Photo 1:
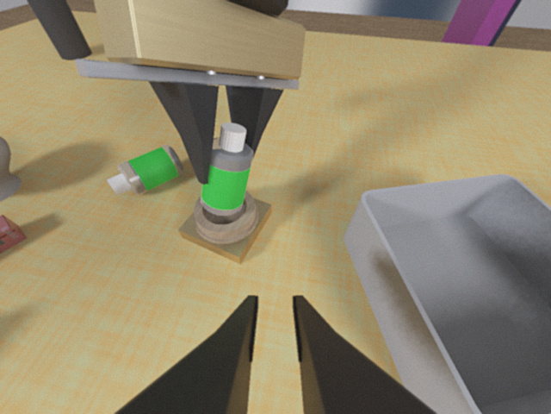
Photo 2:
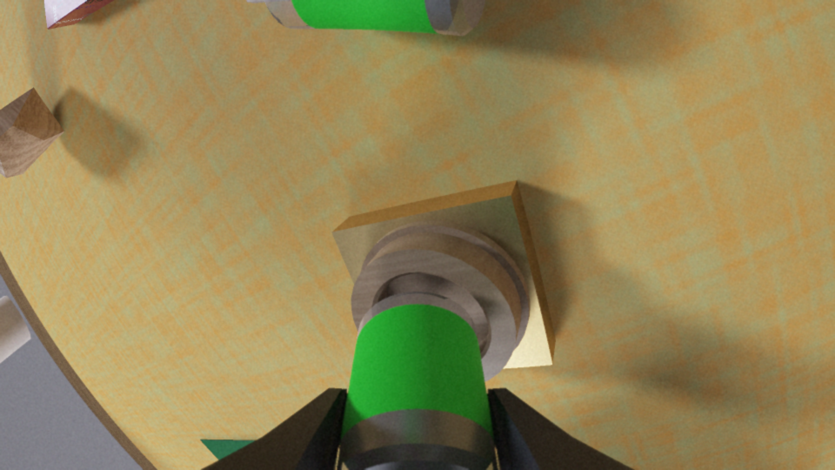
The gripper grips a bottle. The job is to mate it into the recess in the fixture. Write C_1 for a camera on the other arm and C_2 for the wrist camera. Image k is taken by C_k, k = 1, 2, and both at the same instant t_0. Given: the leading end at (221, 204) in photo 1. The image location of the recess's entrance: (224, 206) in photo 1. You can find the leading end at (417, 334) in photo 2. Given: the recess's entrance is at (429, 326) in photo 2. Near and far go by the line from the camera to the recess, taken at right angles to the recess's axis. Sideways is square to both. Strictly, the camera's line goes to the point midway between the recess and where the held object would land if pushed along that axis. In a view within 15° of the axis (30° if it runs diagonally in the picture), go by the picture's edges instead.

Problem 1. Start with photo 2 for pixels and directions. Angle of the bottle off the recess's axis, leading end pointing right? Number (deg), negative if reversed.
-18
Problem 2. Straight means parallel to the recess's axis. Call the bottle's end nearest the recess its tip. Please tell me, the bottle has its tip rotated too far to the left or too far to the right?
Too far to the left.
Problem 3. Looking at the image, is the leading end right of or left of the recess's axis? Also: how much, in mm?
2 mm left
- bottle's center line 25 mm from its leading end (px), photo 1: (226, 175)
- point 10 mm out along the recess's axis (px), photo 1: (222, 198)
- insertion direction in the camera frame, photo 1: [-0.02, 0.63, 0.78]
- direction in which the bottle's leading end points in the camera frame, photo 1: [-0.26, 0.77, 0.58]
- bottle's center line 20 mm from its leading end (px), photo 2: (417, 393)
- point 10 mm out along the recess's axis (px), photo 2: (416, 350)
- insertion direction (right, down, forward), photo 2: [0.33, -0.43, 0.84]
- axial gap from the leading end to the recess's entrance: 4 mm
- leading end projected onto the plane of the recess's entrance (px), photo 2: (422, 324)
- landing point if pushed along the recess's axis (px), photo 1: (222, 207)
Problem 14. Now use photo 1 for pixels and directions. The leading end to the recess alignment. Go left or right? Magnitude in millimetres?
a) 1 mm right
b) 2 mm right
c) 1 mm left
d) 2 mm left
b
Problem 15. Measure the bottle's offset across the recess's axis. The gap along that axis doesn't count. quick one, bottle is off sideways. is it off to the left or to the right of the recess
to the left
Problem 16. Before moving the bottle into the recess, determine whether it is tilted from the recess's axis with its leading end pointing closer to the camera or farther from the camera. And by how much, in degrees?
9° closer
